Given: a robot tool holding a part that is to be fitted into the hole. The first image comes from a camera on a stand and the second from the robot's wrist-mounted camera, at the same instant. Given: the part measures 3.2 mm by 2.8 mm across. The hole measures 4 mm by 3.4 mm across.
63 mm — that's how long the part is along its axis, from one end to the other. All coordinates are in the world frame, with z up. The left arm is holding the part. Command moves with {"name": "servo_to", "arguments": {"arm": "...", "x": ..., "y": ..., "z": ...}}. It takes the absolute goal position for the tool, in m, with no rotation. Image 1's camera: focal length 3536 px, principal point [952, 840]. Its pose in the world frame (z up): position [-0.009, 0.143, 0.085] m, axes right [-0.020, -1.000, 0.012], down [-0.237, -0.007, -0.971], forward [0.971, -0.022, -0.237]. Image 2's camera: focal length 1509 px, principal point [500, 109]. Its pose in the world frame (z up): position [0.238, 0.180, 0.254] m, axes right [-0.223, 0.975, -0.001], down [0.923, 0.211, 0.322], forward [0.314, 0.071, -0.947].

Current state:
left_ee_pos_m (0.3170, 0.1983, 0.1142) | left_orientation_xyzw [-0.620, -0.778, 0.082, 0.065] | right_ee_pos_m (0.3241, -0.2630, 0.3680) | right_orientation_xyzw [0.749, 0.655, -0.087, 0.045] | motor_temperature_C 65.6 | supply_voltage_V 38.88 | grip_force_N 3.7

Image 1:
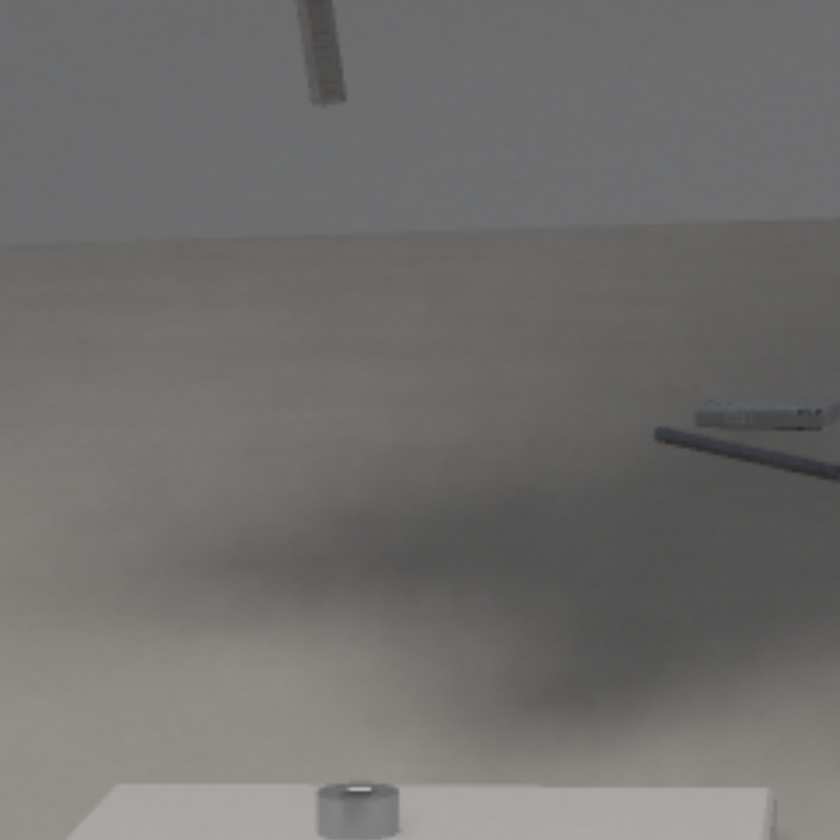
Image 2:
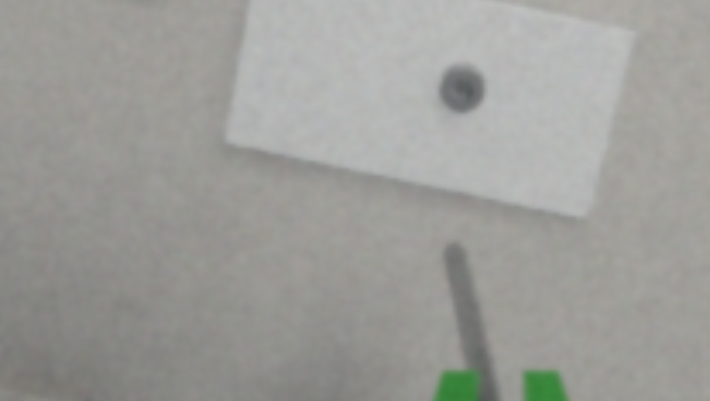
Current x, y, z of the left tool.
(0.3170, 0.1983, 0.1142)
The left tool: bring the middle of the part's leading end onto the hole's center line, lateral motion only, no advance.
{"name": "servo_to", "arguments": {"arm": "left", "x": 0.3159, "y": 0.1974, "z": 0.1142}}
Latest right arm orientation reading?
[0.749, 0.655, -0.087, 0.045]
